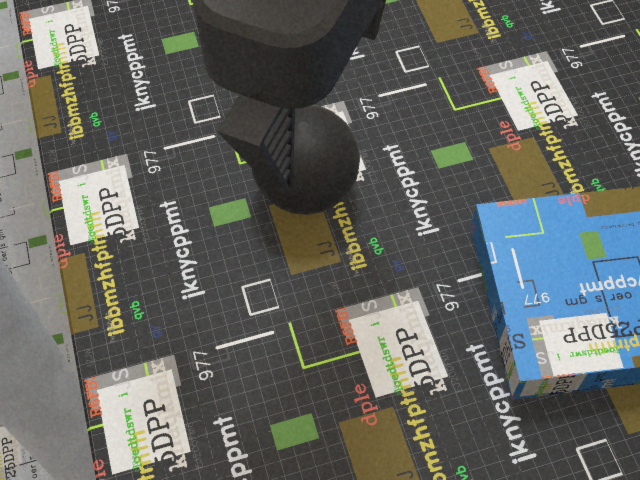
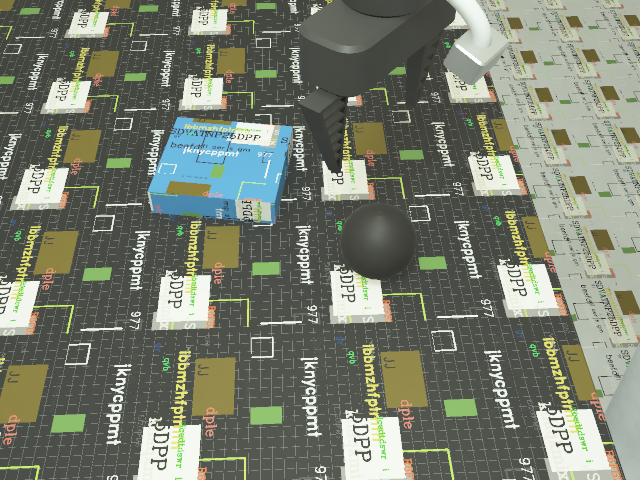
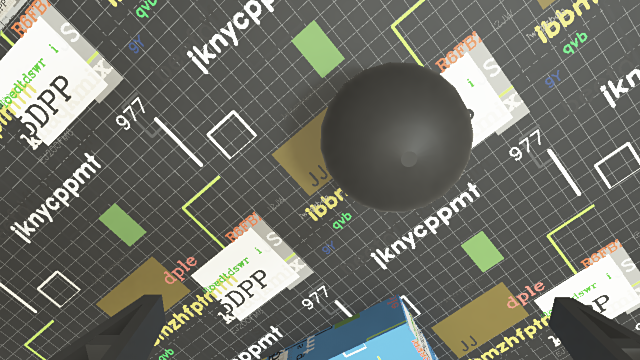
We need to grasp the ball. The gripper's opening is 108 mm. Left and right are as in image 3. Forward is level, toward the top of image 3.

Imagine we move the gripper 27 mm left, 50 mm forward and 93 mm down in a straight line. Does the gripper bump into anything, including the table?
Yes
